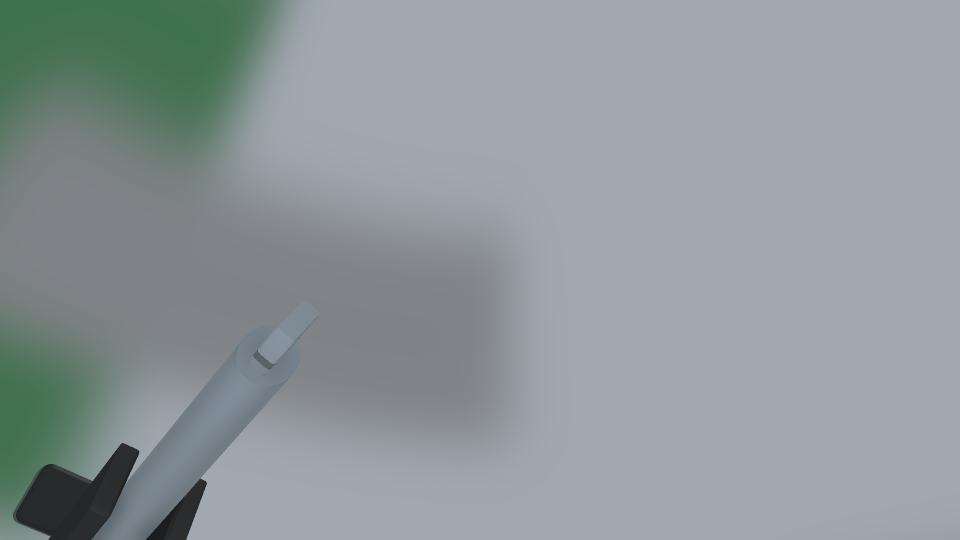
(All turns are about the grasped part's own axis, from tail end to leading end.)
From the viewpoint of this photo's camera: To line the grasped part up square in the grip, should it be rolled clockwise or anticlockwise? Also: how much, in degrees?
anticlockwise, 17.6°
